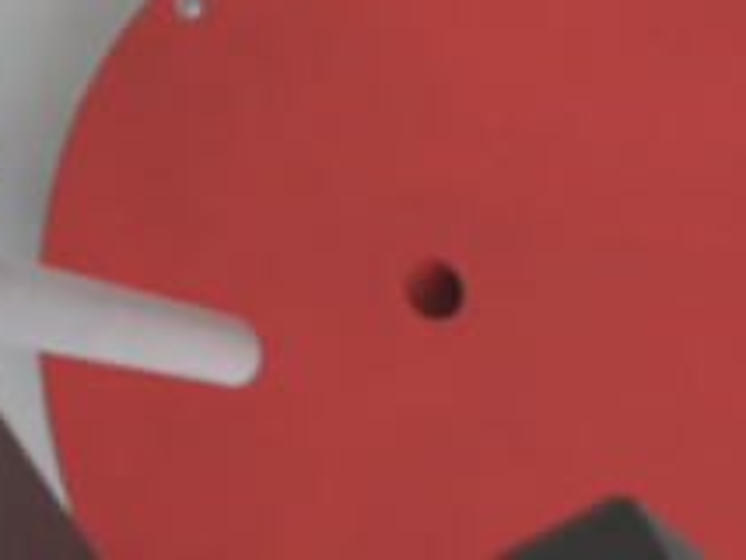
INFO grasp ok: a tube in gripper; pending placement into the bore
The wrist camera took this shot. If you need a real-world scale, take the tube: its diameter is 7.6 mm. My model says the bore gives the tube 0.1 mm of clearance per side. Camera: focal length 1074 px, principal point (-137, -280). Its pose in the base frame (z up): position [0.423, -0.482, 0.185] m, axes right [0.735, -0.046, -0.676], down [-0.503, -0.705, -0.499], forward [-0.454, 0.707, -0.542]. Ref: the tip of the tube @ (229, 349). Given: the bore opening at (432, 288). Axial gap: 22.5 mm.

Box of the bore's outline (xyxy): [402, 256, 464, 320]
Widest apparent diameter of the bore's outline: 69 px
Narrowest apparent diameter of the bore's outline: 57 px
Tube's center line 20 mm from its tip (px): (147, 331)
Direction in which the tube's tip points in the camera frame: [0.68, 0.45, 0.58]
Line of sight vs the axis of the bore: 21.3°
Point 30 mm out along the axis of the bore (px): (334, 234)
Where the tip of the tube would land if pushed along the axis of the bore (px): (310, 379)
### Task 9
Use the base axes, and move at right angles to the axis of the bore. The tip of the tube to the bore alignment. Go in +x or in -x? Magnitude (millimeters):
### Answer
20 mm +x
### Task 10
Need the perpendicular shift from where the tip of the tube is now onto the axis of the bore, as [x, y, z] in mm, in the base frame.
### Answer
[20.2, 6.7, 0.0]
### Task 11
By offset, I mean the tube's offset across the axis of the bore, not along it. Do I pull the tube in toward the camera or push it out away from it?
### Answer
Pull it in toward the camera, 13 mm.
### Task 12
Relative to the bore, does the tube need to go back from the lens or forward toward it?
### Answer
Forward toward the lens, 13 mm.
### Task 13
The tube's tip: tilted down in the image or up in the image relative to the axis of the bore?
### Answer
Up
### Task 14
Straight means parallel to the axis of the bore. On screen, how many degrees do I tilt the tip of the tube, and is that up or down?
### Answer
3.2°, down
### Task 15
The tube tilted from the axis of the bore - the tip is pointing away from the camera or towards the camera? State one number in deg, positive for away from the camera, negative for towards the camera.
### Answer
1.9
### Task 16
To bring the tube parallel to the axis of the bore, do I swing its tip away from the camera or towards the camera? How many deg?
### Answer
1.9° towards
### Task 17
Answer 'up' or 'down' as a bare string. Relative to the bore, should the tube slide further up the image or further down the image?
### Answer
up
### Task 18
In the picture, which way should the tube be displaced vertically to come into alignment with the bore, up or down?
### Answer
Up
